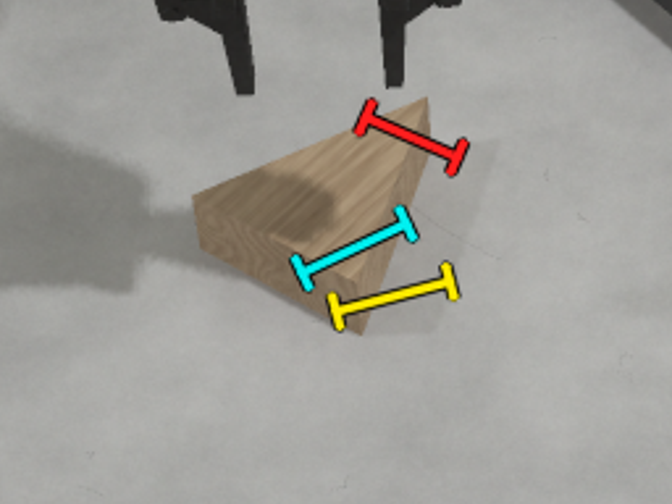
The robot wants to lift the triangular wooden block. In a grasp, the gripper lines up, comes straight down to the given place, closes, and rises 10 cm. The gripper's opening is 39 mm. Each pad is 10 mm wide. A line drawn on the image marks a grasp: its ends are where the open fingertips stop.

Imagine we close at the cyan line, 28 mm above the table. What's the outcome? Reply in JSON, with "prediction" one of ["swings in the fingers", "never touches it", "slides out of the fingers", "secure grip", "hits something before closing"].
{"prediction": "never touches it"}
